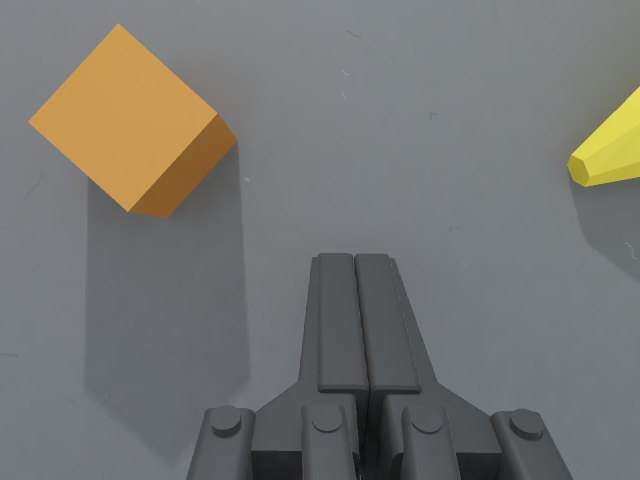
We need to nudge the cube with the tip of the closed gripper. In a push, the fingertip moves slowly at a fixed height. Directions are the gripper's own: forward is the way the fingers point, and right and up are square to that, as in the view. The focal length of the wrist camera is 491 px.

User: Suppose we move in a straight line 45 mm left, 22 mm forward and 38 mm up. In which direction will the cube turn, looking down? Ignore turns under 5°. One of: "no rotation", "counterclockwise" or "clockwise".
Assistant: counterclockwise

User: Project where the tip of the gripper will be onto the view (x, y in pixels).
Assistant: (176, 121)
